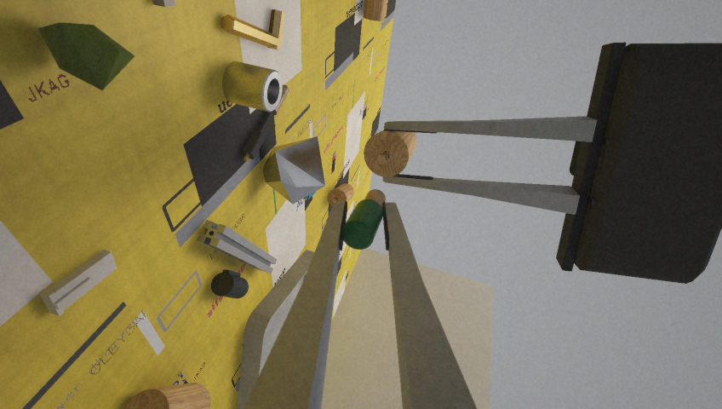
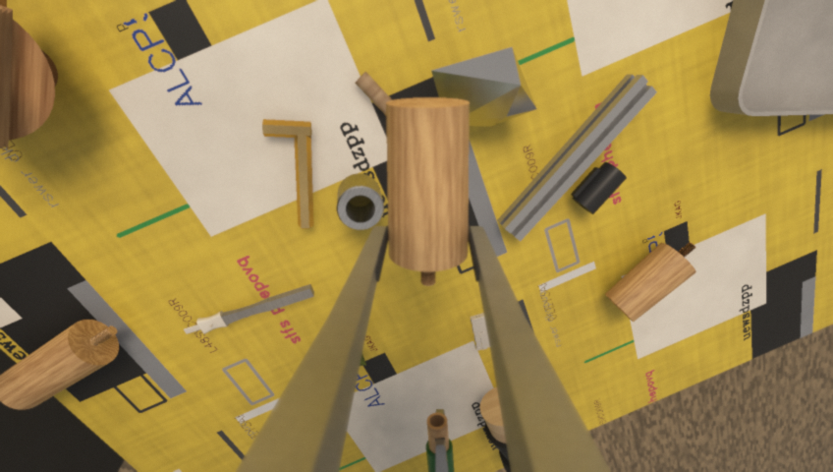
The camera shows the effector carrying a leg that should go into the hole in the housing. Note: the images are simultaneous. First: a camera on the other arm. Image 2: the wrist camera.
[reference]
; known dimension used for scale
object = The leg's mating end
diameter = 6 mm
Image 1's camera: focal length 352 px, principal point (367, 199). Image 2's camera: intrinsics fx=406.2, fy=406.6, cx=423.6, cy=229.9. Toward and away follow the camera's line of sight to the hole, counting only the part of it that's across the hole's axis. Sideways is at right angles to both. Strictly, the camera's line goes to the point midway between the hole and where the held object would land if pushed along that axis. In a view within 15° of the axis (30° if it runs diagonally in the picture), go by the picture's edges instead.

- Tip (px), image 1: (381, 159)
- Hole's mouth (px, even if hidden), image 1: (375, 198)
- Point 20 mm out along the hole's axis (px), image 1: (383, 183)
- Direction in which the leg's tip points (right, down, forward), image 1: [-0.25, 0.32, -0.92]
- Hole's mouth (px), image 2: (437, 420)
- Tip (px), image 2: (428, 282)
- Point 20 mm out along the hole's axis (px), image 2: (434, 384)
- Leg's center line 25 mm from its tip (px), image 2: (428, 223)
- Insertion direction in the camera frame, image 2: [0.07, 0.93, 0.37]
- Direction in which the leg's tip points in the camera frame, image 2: [0.01, 0.91, 0.41]
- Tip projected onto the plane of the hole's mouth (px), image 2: (438, 405)
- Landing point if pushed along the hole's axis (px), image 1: (357, 198)
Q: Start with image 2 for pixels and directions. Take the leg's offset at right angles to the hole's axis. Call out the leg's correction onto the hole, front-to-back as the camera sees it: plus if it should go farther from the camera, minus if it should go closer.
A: -9 mm
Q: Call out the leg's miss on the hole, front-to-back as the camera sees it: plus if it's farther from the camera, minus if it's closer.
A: +9 mm
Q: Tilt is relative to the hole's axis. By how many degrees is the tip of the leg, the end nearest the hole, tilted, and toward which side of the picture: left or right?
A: 4° to the left
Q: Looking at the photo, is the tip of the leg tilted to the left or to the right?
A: To the left.
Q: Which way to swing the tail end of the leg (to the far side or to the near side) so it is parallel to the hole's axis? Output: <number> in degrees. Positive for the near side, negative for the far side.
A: -2
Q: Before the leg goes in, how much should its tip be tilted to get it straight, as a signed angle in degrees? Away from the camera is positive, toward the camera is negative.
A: -2°
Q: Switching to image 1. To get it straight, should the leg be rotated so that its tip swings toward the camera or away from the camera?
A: Away from the camera
